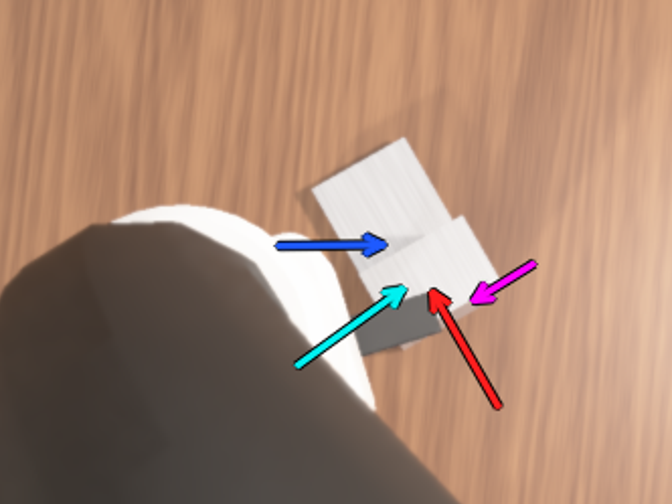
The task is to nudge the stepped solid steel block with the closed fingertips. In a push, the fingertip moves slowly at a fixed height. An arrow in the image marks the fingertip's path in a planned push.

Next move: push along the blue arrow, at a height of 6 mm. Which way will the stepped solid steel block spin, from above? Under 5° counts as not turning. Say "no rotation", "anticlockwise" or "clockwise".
clockwise
